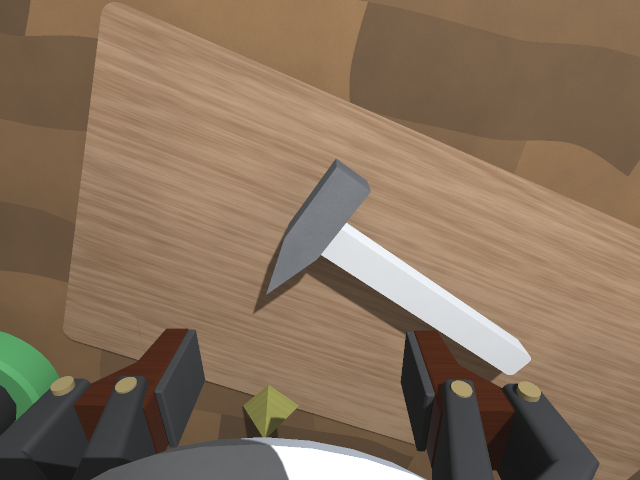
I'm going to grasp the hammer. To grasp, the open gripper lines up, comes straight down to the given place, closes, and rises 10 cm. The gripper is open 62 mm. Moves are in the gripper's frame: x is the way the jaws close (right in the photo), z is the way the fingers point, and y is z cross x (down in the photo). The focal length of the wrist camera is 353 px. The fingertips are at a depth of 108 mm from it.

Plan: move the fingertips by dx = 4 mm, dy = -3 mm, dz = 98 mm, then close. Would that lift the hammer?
Yes
